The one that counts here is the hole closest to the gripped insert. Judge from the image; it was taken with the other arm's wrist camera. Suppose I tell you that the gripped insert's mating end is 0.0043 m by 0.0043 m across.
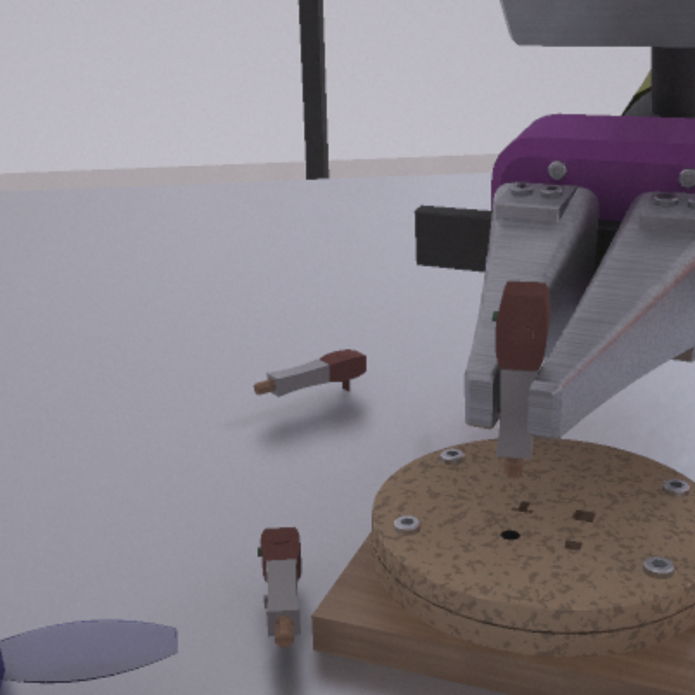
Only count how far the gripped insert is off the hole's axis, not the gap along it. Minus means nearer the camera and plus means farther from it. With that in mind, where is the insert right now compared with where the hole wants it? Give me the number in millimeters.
-3.8 mm
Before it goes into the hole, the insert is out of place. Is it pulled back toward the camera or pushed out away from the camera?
Pulled back
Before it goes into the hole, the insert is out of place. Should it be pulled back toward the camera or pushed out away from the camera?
Pushed out
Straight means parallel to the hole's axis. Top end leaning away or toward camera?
toward
